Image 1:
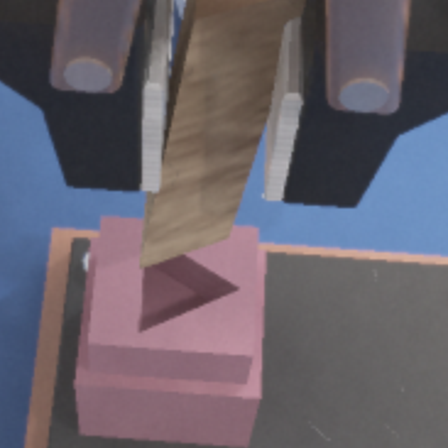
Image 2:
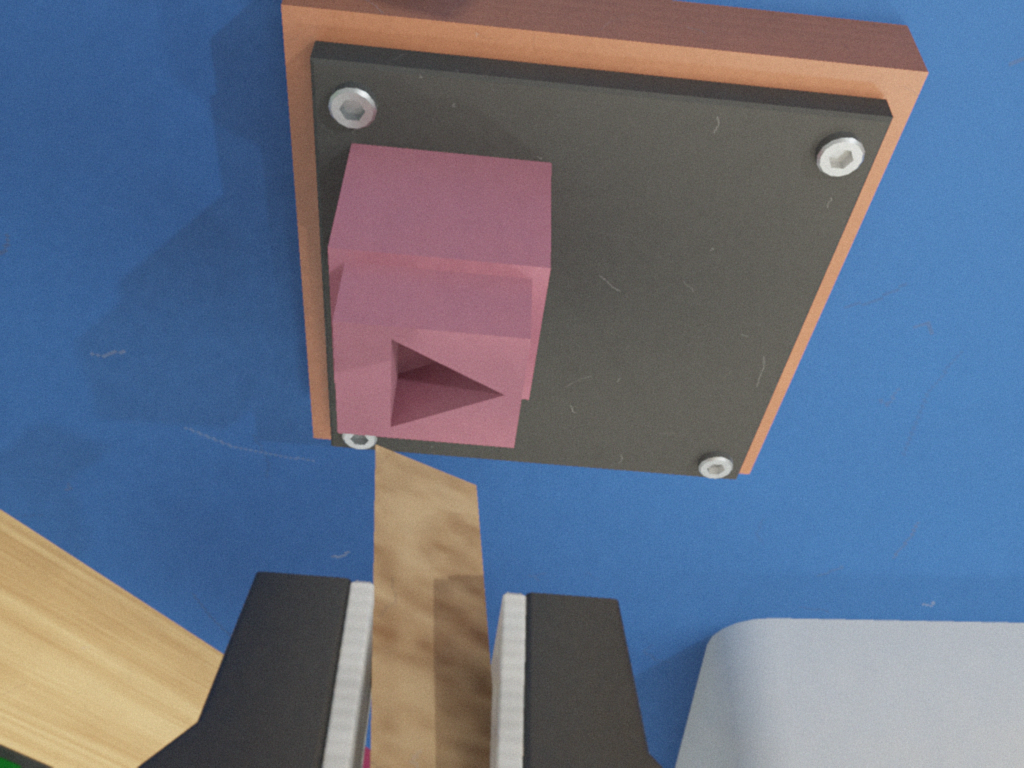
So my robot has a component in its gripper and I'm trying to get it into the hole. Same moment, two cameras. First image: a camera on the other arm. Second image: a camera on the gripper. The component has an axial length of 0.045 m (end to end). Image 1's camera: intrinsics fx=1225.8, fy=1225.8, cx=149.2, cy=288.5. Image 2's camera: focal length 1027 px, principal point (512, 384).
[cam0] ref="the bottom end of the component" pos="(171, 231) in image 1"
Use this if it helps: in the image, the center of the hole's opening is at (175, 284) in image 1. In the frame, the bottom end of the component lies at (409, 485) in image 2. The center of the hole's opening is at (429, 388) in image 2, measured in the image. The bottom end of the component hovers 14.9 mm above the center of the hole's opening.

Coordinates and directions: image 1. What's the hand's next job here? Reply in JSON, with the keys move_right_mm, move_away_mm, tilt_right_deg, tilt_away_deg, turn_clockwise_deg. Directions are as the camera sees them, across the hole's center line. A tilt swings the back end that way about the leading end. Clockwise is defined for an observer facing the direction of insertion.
{"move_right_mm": 1.0, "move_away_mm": -0.2, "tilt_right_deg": -6, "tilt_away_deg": -6, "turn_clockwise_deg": 0}
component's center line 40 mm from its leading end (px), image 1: (226, 12)
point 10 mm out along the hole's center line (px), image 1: (177, 250)
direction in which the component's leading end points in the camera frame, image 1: [-0.13, 0.52, 0.84]
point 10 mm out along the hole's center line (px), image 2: (421, 452)
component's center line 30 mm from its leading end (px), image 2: (413, 731)
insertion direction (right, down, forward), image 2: [0.03, -0.74, 0.67]
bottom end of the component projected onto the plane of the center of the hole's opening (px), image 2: (420, 387)
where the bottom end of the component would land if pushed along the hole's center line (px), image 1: (168, 282)

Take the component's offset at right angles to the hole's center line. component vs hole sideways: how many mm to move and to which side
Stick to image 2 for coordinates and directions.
1.0 mm, right

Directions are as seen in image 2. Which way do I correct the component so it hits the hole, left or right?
right

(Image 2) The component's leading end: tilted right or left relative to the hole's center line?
left
